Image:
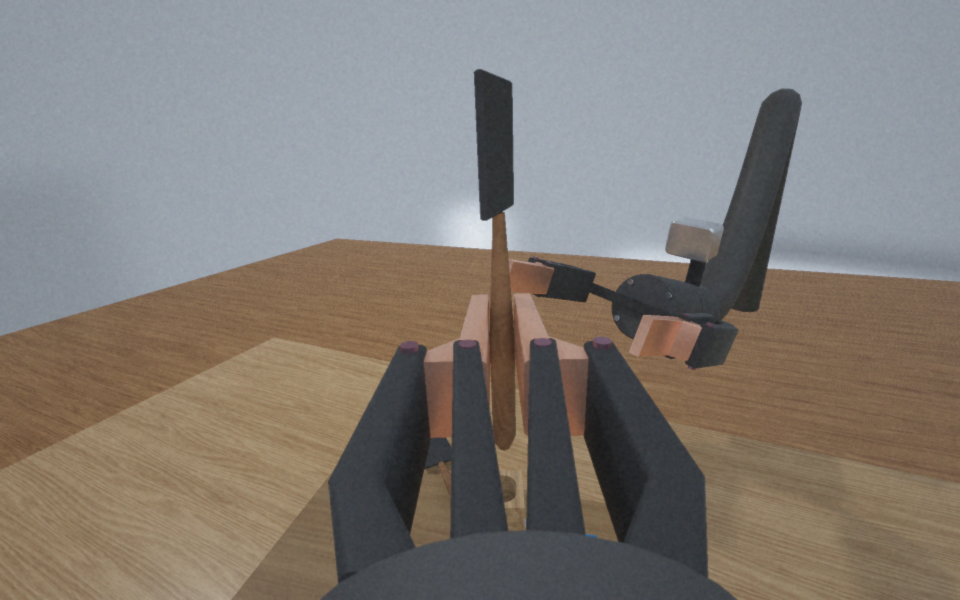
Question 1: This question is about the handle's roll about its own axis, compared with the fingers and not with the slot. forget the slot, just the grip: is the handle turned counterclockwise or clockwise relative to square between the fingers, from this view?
clockwise
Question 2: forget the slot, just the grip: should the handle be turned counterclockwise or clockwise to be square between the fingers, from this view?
counterclockwise
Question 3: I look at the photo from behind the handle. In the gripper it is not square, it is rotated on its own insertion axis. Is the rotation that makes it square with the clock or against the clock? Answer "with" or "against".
against
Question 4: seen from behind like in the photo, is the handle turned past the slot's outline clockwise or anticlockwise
clockwise
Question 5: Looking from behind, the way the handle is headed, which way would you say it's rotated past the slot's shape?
Clockwise.
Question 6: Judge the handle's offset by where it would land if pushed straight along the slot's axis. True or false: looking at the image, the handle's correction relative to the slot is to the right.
False
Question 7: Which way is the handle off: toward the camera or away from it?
Away from the camera, 1.1 mm.
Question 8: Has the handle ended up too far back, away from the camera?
Yes
